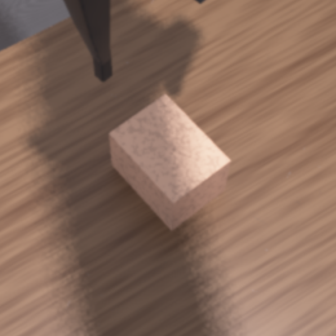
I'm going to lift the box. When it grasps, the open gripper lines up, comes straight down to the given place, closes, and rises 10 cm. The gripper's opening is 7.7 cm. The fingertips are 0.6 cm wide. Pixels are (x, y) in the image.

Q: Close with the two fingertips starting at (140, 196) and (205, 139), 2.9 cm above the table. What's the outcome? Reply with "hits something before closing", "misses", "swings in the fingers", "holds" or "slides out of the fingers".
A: holds
